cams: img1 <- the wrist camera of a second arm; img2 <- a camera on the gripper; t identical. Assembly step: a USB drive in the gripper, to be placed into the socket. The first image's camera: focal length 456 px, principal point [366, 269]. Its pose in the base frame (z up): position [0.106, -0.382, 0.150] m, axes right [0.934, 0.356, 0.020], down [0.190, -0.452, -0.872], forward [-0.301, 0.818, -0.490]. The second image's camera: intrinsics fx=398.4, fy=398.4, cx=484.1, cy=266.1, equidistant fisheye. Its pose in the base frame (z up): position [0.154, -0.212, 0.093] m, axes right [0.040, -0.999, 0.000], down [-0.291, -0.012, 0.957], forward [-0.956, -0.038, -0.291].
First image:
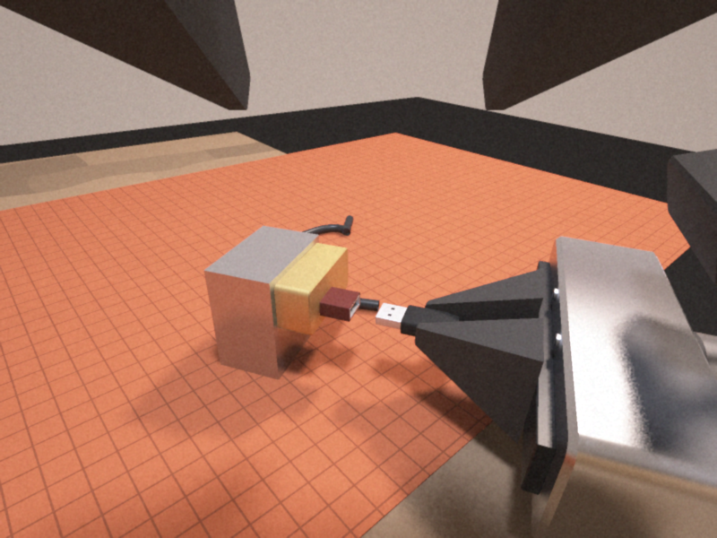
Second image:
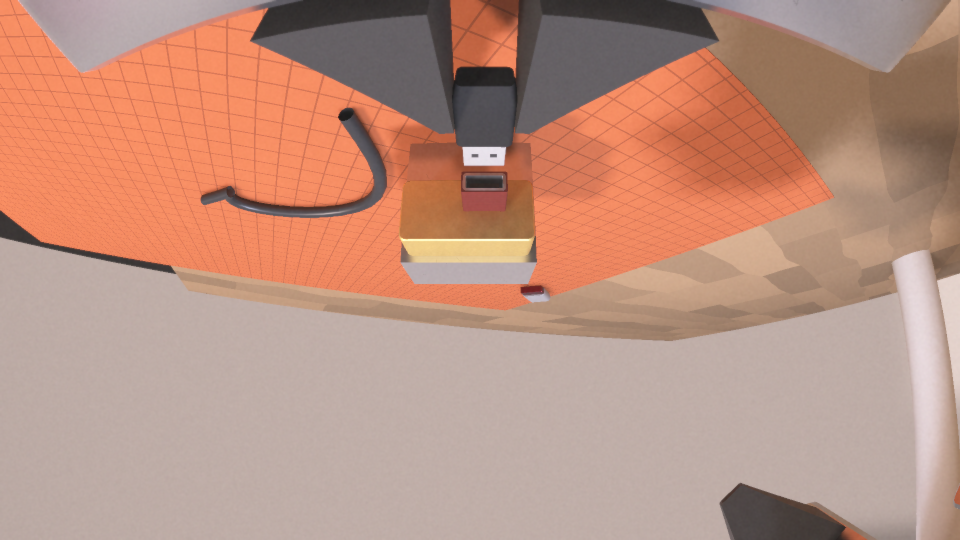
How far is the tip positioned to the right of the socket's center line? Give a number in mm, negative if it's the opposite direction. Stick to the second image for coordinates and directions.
-0.1
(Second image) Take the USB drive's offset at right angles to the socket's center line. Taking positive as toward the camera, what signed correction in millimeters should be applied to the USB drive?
+1.0 mm
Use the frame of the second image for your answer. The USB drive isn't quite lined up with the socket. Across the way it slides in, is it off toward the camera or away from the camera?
away
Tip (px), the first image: [379, 313]
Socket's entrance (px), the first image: [354, 306]
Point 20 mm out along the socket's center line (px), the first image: [396, 315]
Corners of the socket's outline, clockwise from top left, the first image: [359, 295], [359, 304], [350, 318], [350, 309]
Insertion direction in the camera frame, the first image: [-0.95, -0.17, 0.27]
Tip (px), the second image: [484, 159]
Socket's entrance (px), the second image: [484, 181]
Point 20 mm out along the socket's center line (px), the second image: [484, 147]
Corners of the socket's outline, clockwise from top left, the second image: [465, 175], [503, 175], [503, 188], [465, 188]
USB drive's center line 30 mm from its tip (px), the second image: [484, 93]
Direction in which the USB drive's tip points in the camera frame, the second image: [-0.01, 0.29, 0.96]
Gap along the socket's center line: 12.0 mm
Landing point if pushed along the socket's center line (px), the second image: [484, 179]
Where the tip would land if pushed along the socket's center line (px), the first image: [354, 308]
